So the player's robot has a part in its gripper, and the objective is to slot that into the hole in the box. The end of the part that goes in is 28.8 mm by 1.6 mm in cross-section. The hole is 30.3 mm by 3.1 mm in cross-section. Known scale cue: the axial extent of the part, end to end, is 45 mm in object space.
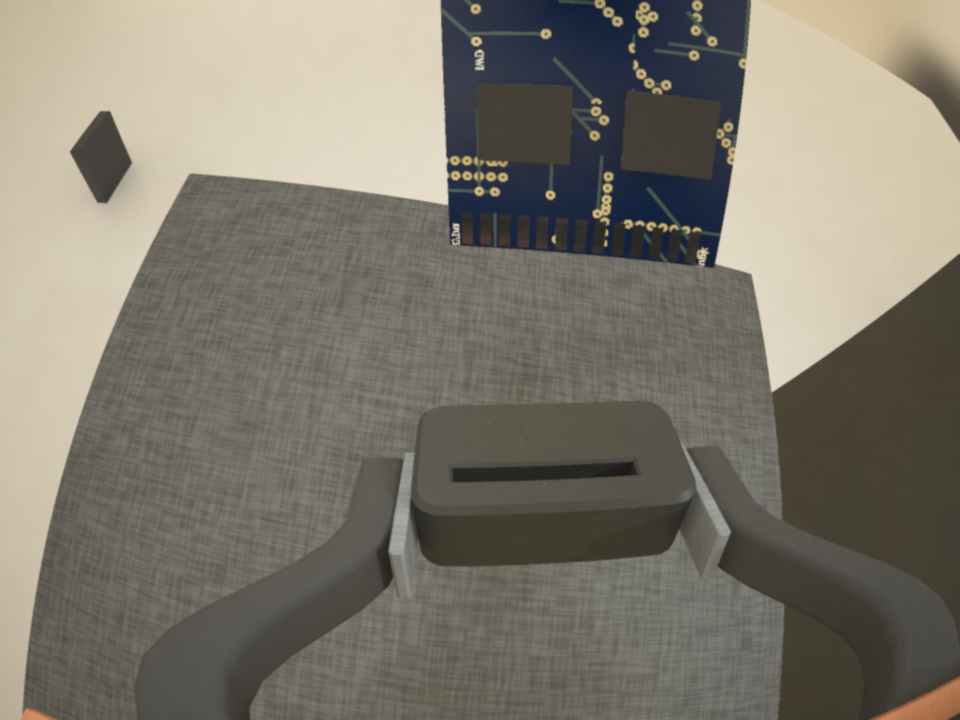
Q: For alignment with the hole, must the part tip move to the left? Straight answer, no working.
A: yes

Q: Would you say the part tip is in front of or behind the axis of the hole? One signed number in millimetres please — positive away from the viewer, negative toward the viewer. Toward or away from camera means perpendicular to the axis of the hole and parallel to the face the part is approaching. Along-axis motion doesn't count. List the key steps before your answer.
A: Tip at (582, 252), hole at (546, 470)
Gap along the axis ≈ 40.4 mm
Pushed straight in, it lands at (554, 498)
Its miss has a component of 26.5 px toward the viewer
Scale that way ≈ 4.74 px/mm
Offset = 26.5 / 4.74 = 5.6 mm
=> -5.6

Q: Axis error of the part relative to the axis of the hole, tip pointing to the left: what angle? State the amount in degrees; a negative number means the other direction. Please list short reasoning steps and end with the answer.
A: Tip at (582, 252)
20 mm back along its center line: (594, 63)
If it were straight, that would be at (595, 63)
The difference has a component of 1.3 px to the left
At about 10.61 px/mm, that's 1.3 / 10.61 = 0.1 mm
Its back end leans asin(0.1 / 20) = 0° that way
=> 0

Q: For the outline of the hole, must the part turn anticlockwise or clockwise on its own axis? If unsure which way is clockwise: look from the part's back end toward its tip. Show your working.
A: Across its tip, its midline runs from (451, 243) to (712, 265)
Matched to the hole, that would run from (448, 254) to (705, 254)
So it's rolled about 12° clockwise
=> anticlockwise
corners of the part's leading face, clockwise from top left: (453, 240), (711, 262), (714, 269), (450, 245)
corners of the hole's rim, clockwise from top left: (452, 465), (633, 459), (638, 472), (452, 480)
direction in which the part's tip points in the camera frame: [0.02, 0.81, 0.59]
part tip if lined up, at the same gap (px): (568, 231)
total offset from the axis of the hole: 5.9 mm
